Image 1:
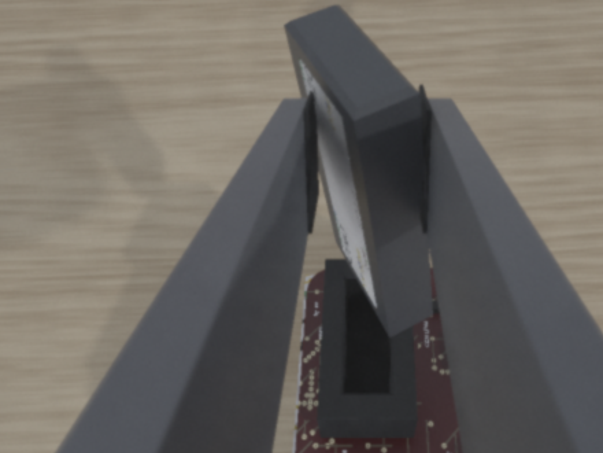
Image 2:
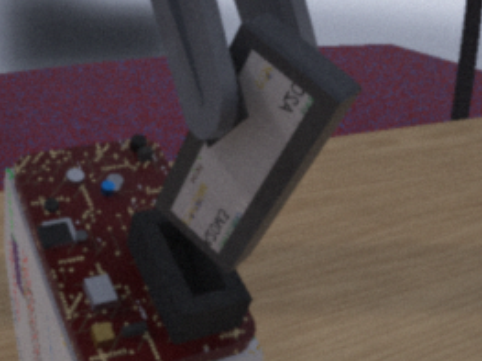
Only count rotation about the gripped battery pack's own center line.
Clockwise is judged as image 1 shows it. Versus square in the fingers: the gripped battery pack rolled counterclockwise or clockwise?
Counterclockwise
